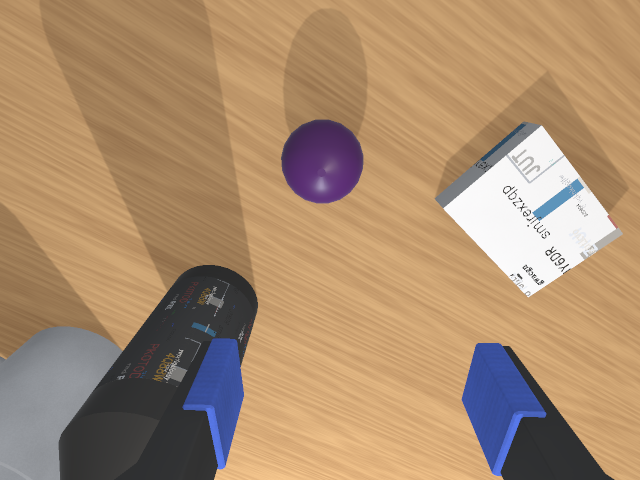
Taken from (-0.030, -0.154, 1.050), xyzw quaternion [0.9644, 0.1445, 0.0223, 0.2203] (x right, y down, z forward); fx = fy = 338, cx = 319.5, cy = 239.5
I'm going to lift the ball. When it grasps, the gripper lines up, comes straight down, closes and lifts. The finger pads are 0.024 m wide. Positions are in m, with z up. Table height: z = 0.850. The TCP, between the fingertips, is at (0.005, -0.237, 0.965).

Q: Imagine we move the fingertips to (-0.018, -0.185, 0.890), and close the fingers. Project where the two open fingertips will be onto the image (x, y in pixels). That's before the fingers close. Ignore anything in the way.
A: (249, 155) and (414, 156)

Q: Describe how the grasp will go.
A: It slips out of the fingers as they lift.

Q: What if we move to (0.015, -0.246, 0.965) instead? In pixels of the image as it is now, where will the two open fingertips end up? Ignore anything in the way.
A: (264, 392) and (481, 396)

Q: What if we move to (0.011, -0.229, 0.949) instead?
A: (269, 324) and (474, 327)
